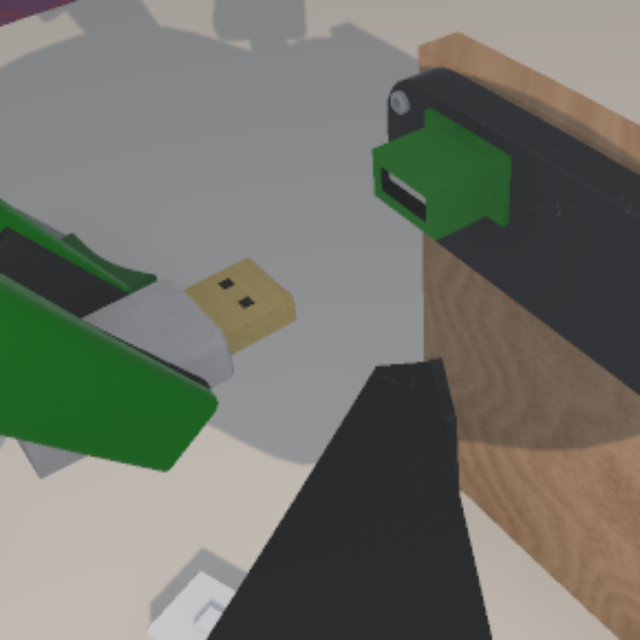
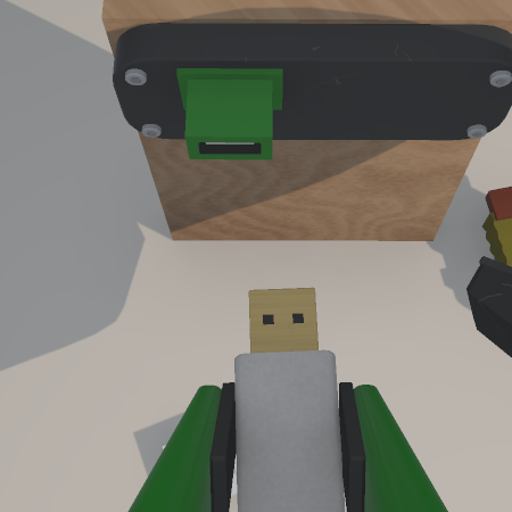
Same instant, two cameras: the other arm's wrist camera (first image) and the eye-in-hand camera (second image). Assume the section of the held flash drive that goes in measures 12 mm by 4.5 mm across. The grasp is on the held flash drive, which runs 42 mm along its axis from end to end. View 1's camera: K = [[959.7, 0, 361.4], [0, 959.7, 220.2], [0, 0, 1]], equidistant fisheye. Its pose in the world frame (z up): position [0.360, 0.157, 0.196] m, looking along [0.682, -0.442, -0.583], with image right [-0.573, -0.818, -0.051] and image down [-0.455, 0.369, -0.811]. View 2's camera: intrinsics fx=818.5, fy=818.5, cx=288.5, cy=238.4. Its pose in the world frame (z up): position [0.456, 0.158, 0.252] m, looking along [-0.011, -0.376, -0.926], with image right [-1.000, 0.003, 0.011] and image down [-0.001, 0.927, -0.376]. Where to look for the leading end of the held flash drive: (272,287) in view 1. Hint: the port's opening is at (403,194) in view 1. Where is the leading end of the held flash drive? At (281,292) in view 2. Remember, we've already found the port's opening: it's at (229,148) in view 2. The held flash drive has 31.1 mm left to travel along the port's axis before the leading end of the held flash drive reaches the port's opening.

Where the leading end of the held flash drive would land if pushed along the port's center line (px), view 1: (442,208)
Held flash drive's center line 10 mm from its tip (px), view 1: (212,318)
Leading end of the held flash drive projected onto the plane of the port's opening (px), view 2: (282,141)
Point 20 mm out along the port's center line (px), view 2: (227,241)
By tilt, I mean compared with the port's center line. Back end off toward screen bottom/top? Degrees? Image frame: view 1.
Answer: Toward screen bottom, 2.4°
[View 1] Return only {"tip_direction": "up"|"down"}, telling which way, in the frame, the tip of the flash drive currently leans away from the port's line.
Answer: {"tip_direction": "up"}
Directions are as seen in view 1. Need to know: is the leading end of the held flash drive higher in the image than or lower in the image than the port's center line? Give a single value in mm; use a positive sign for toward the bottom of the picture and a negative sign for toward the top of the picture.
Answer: 5
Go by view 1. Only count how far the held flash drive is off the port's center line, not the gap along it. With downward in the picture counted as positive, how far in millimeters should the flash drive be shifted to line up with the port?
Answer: -5 mm
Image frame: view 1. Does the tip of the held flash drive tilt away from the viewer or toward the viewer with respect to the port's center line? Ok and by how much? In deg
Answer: 1.1 deg away
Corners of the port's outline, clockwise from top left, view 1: (380,165), (426,198), (426,223), (381,190)
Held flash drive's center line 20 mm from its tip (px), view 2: (286,402)
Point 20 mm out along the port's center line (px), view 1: (300,239)
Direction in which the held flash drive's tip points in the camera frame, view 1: [0.79, -0.40, 0.46]
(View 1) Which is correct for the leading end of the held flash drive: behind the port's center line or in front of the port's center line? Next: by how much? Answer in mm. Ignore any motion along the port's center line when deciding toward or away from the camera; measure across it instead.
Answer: 10 mm in front
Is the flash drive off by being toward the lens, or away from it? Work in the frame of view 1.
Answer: Toward the lens, 10 mm.
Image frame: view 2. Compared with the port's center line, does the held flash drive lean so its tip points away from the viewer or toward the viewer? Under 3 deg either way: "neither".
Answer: neither
